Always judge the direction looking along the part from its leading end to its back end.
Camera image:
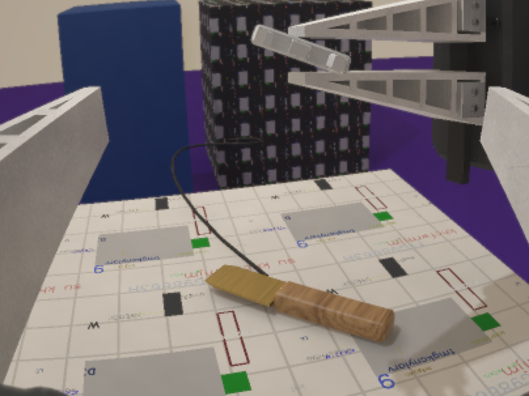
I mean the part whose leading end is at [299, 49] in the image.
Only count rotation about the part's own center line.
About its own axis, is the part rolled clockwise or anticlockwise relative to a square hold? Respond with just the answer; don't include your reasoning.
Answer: Clockwise
